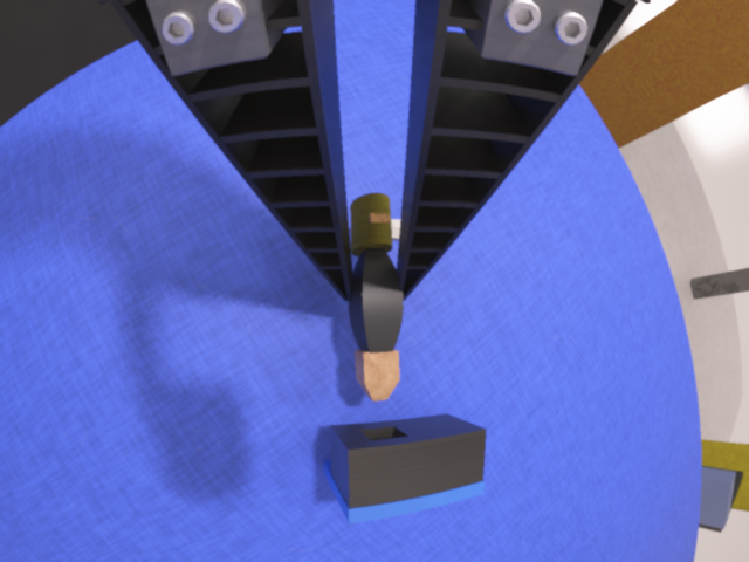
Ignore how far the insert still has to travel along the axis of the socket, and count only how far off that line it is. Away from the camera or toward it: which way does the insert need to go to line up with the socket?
toward
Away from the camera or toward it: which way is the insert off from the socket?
away
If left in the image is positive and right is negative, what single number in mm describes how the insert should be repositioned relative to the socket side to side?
-2.1 mm
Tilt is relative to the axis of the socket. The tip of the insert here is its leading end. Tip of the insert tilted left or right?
Right
